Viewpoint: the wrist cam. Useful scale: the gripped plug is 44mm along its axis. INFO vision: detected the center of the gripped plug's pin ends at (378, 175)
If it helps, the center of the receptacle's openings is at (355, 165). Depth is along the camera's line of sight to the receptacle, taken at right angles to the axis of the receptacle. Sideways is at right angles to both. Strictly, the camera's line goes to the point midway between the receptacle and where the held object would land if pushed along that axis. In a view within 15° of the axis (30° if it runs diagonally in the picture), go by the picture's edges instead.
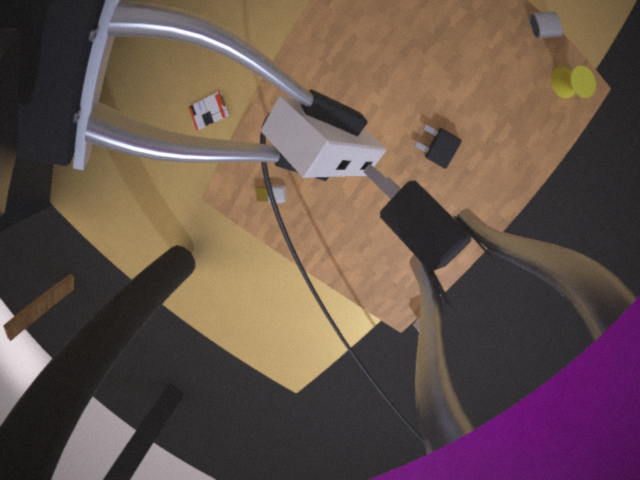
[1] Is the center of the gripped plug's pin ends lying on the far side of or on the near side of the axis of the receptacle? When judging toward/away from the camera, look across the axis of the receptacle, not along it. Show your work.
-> Leading end at (378, 175), receptacle at (355, 165)
Gap along the axis ≈ 20.9 mm
Pushed straight in, it lands at (346, 144)
Its miss has a component of 21.8 px to the near side
Scale that way ≈ 0.93 px/mm
Offset = 21.8 / 0.93 = 23.4 mm
So: near side
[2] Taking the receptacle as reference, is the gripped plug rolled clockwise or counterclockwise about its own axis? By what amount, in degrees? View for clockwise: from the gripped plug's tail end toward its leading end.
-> 15 degrees clockwise
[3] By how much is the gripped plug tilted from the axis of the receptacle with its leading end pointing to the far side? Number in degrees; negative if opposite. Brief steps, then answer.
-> If it were straight, the gripped plug would be seen about 70° from end-on
It's seen about 67° from end-on
Its tail end leans 70 - 67 = 3° to the near side, so its leading end points to the far side
So: 3
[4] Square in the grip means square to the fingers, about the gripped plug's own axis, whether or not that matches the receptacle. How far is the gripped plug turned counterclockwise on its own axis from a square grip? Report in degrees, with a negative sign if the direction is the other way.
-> 1
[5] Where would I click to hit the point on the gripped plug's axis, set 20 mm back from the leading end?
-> (412, 209)
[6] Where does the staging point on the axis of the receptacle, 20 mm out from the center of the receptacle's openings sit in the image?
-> (382, 192)
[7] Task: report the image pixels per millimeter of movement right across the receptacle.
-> 2.0
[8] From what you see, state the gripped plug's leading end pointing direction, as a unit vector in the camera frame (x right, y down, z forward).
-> [-0.59, -0.72, 0.37]
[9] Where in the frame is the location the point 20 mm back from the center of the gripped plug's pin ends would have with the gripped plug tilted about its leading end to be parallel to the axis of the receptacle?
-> (412, 210)
